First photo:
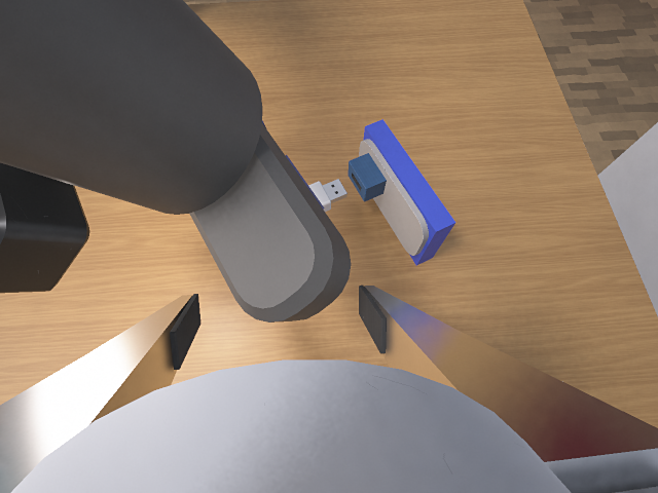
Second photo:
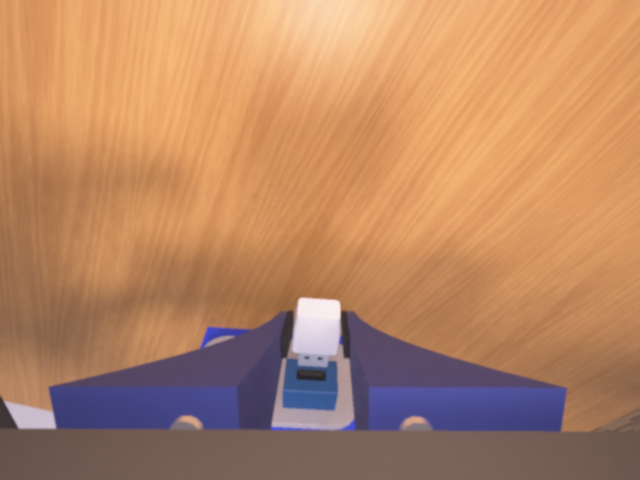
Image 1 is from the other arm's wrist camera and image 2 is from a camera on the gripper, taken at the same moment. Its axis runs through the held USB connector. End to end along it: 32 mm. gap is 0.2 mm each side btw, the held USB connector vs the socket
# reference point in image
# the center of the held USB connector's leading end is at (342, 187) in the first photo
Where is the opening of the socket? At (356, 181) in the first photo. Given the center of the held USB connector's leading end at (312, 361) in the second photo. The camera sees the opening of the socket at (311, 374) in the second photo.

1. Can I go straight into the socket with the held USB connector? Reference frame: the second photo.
Yes. It's lined up and straight, so guide it straight in.
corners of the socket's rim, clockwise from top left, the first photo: (351, 172), (361, 187), (360, 191), (351, 176)
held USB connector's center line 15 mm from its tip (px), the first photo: (321, 196)
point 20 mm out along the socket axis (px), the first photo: (327, 194)
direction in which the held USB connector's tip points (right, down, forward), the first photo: [0.90, -0.40, 0.17]
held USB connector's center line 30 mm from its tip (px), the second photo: (318, 312)
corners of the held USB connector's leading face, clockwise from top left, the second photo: (298, 355), (327, 357), (327, 367), (297, 365)
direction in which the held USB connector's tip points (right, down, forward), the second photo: [-0.08, 0.80, 0.59]
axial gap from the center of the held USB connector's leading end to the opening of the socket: 9.3 mm
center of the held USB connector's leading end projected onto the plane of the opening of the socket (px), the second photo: (311, 374)
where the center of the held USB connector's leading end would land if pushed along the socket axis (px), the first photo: (356, 182)
